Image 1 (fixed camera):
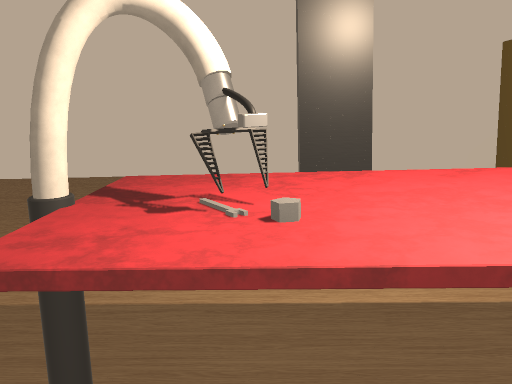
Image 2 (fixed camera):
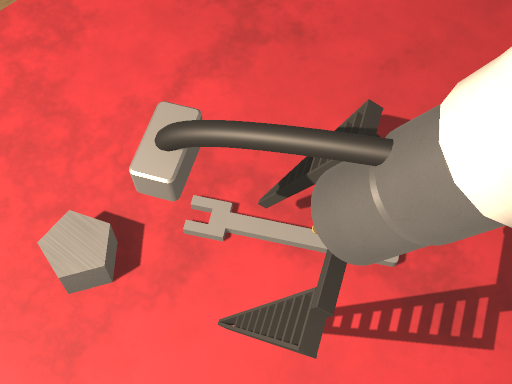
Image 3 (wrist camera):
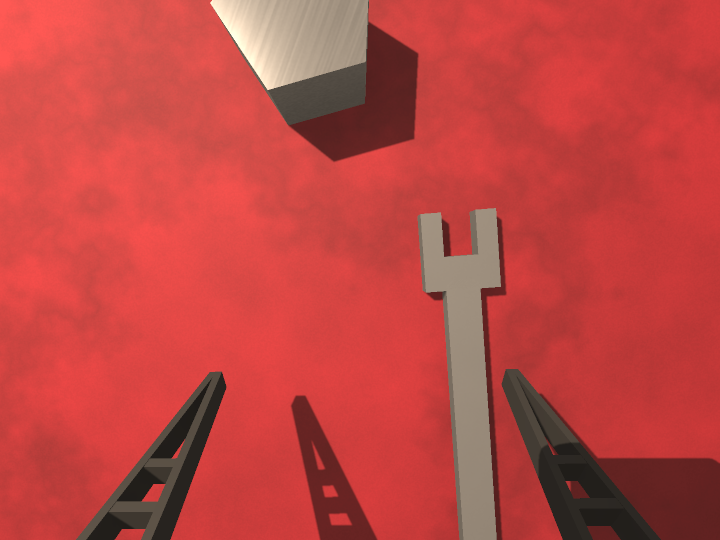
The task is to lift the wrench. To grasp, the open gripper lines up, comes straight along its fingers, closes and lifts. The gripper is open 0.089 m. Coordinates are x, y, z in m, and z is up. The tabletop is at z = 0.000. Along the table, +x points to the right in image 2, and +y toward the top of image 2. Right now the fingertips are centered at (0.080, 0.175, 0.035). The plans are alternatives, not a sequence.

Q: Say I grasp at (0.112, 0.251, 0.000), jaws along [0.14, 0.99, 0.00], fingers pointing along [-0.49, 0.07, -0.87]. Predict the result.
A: A finger hits the wrench on the way in.

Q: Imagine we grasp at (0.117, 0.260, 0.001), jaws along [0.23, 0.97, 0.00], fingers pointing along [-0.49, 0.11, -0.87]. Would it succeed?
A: No.

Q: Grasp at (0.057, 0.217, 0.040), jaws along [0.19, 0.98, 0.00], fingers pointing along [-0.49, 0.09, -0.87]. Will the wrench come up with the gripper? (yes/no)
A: no

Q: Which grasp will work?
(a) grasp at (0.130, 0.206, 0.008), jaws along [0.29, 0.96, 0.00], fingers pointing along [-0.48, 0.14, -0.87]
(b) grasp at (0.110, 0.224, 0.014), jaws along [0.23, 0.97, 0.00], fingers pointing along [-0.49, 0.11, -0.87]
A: (a)

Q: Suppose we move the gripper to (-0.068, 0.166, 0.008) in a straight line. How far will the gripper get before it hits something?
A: About 0.125 m
